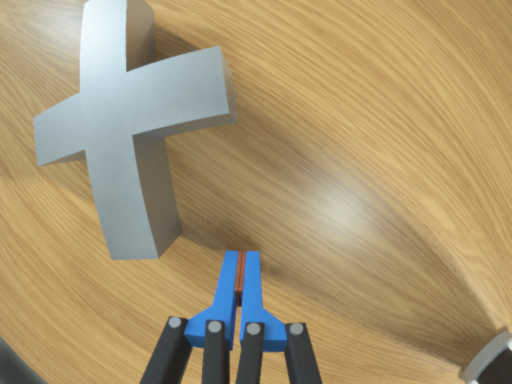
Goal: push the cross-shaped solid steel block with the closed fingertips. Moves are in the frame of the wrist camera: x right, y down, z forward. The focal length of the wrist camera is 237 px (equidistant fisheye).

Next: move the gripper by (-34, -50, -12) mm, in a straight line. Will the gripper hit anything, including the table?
Yes

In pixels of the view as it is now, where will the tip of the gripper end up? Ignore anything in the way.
(165, 156)

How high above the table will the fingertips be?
14 mm
